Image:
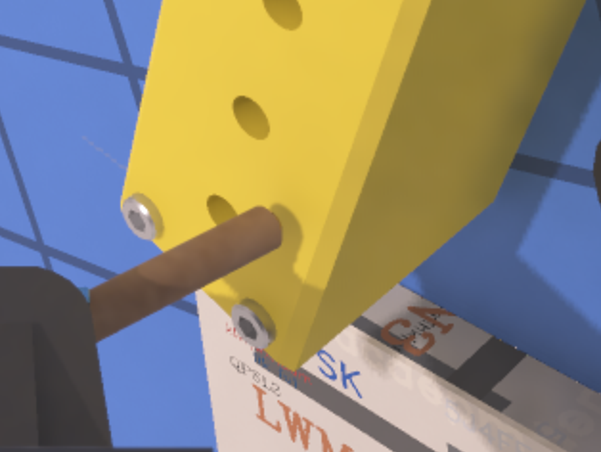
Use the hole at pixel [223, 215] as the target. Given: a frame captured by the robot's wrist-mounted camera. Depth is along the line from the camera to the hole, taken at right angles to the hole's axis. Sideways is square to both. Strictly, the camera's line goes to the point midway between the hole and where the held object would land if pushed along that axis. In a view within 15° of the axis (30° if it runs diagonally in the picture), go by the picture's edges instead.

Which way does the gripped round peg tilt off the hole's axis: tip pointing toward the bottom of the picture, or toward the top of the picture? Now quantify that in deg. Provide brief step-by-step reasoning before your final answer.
Tip at (272, 224)
20 mm back along its center line: (121, 301)
If it were straight, that would be at (136, 329)
The difference has a component of 31.4 px toward the top of the picture
At about 10.58 px/mm, that's 31.4 / 10.58 = 3.0 mm
Its back end leans asin(3.0 / 20) = 9° that way, so its tip points toward the bottom of the picture
Final answer: 9° down

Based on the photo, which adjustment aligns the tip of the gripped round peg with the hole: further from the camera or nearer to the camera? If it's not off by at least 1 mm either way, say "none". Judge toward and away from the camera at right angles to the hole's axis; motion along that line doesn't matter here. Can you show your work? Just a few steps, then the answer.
Tip at (272, 224), hole at (223, 215)
Gap along the axis ≈ 2.3 mm
Pushed straight in, it lands at (286, 213)
Its miss has a component of 51.9 px nearer to the camera
Scale that way ≈ 4.89 px/mm
Offset = 51.9 / 4.89 = 10.6 mm
Final answer: Further

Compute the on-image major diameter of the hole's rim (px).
48

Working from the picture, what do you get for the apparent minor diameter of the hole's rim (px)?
24

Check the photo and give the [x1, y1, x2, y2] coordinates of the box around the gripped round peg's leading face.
[262, 210, 282, 238]

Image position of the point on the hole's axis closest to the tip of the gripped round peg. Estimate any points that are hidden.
(209, 225)
